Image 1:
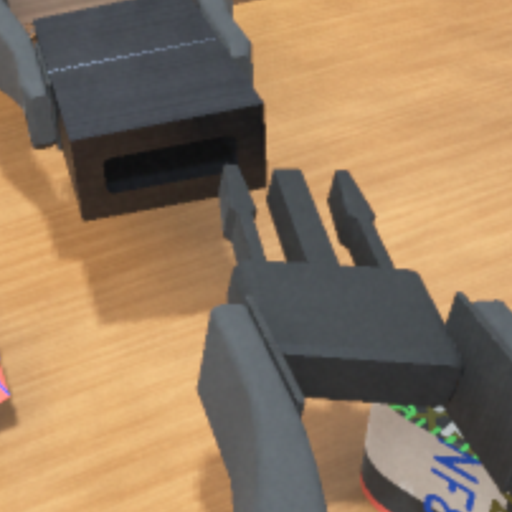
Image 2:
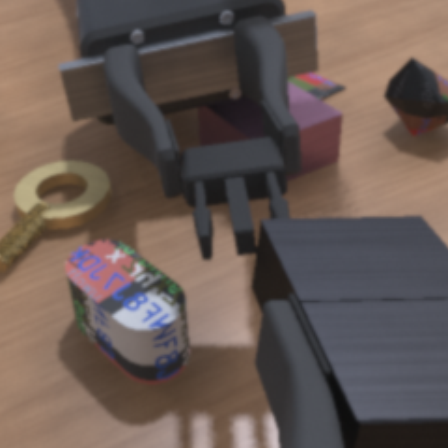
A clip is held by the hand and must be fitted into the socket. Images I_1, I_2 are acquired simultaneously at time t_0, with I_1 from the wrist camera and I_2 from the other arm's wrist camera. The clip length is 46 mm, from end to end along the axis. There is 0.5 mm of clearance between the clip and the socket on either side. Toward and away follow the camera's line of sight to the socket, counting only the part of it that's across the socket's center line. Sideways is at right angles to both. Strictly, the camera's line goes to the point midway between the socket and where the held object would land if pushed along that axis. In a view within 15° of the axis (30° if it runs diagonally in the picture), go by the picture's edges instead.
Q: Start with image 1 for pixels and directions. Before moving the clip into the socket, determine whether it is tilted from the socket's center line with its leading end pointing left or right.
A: Right
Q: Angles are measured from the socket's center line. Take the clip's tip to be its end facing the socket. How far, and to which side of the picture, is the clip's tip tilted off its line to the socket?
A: 7° to the right
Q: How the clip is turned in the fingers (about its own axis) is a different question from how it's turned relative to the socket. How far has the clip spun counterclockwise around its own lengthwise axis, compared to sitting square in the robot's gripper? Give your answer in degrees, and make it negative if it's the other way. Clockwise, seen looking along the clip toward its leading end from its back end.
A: 0
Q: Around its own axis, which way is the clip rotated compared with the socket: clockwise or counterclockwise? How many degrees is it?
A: 12° clockwise
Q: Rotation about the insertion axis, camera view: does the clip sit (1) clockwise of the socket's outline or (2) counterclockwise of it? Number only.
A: 1
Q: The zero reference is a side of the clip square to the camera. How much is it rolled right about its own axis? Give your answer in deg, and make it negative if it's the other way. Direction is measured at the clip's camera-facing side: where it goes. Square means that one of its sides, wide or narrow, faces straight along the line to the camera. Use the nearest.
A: +26
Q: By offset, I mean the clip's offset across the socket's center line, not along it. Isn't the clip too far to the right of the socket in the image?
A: Yes
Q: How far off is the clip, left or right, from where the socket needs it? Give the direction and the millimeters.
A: 16 mm right
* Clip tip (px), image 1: (282,183)
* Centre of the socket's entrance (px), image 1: (170,164)
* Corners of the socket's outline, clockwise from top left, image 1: (102,159), (236,133), (238,170), (107,194)
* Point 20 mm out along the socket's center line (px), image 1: (200,228)
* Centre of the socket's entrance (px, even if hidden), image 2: (333,252)
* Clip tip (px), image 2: (245,243)
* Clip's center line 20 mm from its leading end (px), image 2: (237,201)
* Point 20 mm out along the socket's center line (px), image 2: (305,206)
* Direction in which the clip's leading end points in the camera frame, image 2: [-0.12, 0.46, -0.88]
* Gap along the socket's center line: 8 mm
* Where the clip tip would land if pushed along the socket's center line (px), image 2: (254,264)
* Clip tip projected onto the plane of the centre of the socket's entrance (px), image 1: (266,159)
